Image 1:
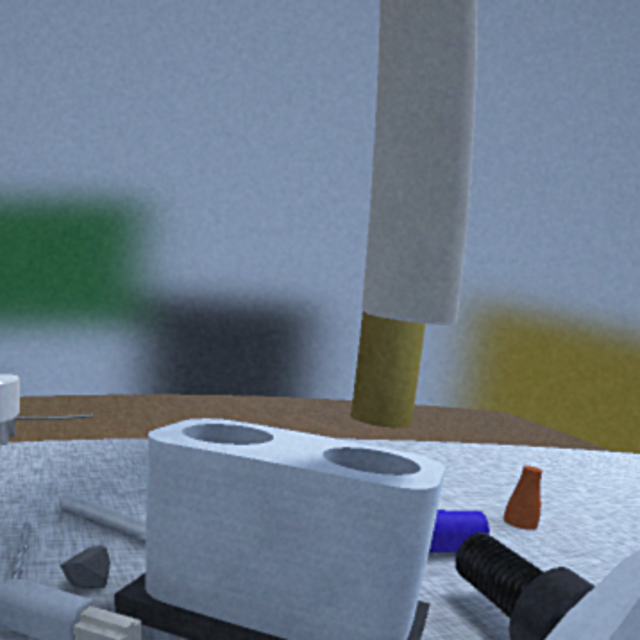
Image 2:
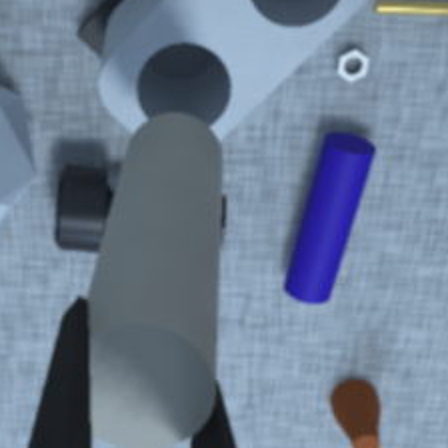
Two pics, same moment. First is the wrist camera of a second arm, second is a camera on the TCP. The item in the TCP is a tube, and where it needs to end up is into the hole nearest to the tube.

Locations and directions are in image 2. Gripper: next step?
Swing the tube's tail end 4° to the right and 3° further from the camera, pivoting on its tip. Shift the tube 3.4 mm to the right and 3.5 mm nearer to the camera. Then slide it straight in.
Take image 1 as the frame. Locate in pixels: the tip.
[408, 318]
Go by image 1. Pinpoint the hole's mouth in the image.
[371, 460]
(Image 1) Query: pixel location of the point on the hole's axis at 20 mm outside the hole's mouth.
[381, 388]
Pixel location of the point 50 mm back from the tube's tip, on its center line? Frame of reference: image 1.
[424, 134]
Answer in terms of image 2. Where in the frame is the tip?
[174, 158]
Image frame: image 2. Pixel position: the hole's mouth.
[183, 89]
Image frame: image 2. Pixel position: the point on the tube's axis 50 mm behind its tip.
[162, 242]
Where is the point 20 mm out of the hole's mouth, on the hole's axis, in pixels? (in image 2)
[185, 115]
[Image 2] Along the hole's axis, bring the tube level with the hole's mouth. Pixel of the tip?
[172, 102]
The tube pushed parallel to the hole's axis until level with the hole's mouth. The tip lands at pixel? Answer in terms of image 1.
[389, 463]
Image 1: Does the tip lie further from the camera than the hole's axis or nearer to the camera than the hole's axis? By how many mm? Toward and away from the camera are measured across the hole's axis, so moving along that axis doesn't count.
nearer, 0.5 mm
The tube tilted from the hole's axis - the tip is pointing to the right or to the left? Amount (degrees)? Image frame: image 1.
right, 1°
